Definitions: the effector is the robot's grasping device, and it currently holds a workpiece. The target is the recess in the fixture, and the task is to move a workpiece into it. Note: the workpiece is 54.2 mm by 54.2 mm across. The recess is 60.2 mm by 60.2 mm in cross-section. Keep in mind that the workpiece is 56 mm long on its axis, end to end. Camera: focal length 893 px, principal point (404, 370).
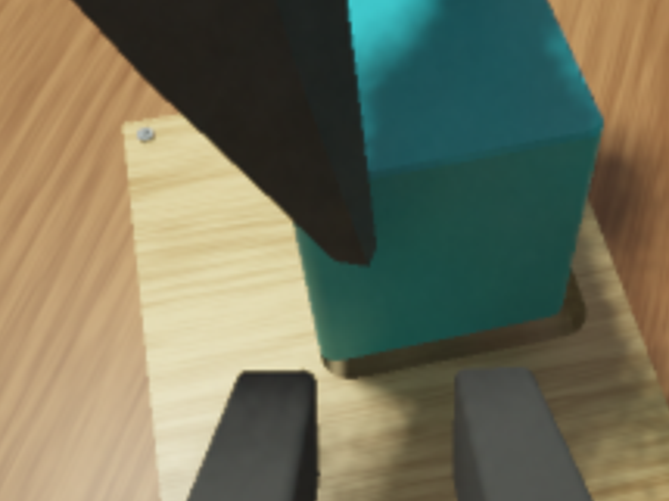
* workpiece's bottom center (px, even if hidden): (417, 243)
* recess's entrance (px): (430, 245)
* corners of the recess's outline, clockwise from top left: (282, 168), (520, 125), (594, 330), (326, 385)
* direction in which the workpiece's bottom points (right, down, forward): [0.03, 0.49, 0.87]
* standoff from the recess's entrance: 2.1 mm
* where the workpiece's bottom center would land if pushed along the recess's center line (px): (417, 248)
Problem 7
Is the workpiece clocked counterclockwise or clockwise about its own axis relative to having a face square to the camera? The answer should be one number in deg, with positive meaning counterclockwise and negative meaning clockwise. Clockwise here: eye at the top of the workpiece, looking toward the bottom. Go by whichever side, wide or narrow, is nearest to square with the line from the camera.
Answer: 12.2
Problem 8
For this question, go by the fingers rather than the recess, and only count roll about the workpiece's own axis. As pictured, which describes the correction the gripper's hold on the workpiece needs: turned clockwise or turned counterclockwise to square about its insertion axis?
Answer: It needs to be turned clockwise.
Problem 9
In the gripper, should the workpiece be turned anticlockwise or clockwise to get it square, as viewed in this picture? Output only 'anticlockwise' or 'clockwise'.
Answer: clockwise
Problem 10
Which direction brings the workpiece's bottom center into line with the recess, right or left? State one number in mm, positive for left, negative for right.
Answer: -3.1
